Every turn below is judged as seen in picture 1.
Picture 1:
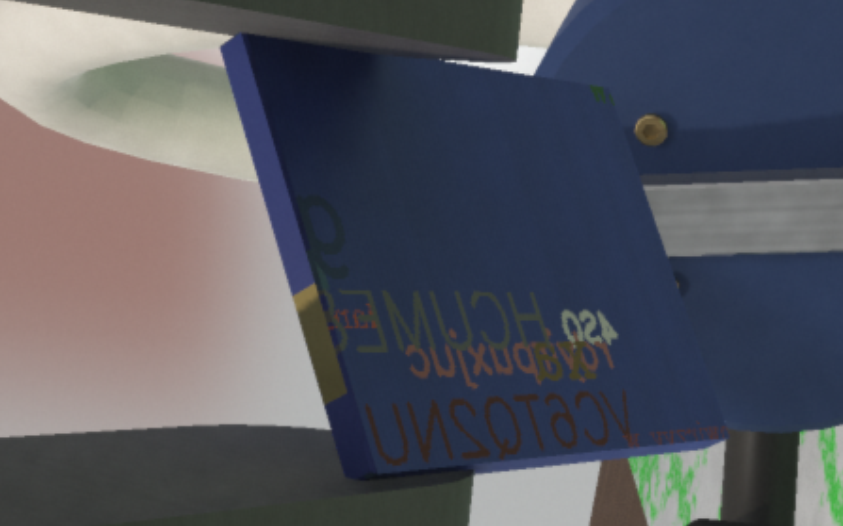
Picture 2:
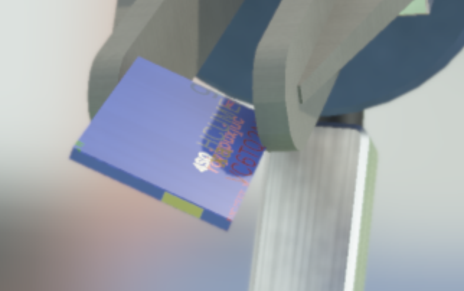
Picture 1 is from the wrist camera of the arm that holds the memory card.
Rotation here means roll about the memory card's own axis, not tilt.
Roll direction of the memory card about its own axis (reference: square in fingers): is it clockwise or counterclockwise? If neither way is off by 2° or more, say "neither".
Counterclockwise

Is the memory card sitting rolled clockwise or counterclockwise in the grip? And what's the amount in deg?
30° counterclockwise
